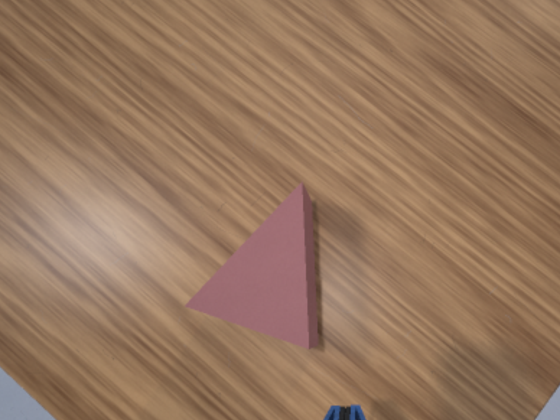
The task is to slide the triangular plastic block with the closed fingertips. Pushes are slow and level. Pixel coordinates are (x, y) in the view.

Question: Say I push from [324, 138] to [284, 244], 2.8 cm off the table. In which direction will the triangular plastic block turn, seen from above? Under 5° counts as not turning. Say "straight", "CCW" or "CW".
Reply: straight

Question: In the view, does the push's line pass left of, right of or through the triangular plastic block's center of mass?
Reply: Through it

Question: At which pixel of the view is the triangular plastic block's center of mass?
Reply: [273, 280]

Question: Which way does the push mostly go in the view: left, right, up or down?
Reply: down
